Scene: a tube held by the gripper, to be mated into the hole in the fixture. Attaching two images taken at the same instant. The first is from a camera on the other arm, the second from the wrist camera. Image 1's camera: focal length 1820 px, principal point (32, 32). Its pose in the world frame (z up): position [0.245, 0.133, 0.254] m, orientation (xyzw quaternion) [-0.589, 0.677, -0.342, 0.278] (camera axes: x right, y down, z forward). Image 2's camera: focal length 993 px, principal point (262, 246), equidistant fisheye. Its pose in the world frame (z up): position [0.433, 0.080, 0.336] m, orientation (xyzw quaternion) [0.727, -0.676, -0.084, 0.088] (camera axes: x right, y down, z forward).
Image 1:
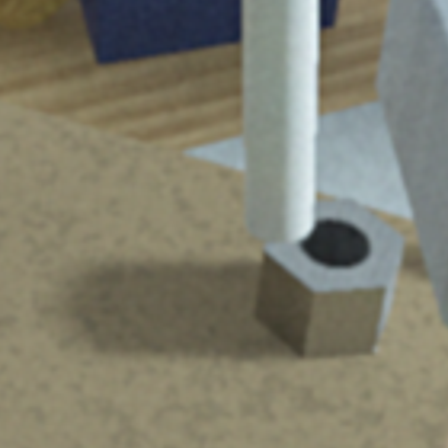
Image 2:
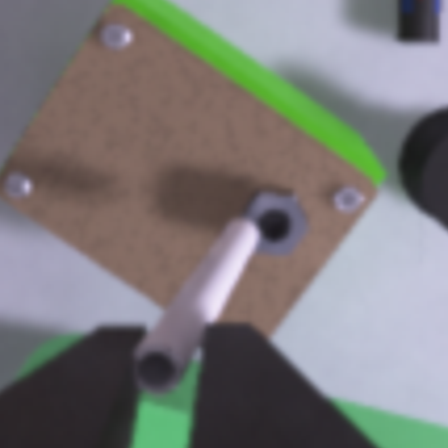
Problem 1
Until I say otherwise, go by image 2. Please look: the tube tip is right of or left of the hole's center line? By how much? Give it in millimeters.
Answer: 7.5 mm left
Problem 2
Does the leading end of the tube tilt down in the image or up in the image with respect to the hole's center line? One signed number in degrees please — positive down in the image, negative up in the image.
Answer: 3
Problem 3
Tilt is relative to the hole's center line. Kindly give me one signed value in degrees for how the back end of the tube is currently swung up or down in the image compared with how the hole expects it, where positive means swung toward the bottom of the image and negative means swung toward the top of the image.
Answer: -3°
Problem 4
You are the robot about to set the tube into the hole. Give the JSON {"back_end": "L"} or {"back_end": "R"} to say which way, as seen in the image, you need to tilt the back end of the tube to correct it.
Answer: {"back_end": "R"}
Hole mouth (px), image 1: (334, 243)
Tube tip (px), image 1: (278, 220)
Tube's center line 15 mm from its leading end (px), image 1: (279, 111)
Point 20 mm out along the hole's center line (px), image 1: (359, 104)
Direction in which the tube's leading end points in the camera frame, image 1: [0.07, 0.81, 0.59]
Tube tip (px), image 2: (241, 234)
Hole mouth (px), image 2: (274, 225)
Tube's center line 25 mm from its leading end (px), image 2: (226, 257)
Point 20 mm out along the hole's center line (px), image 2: (275, 246)
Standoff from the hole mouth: 5.7 mm
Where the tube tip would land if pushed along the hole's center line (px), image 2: (241, 229)
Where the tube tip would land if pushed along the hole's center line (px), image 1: (272, 258)
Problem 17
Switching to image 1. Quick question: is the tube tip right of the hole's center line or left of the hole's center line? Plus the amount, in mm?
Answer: 6.4 mm left
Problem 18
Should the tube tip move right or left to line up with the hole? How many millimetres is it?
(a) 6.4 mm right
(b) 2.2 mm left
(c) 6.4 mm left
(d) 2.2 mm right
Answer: a
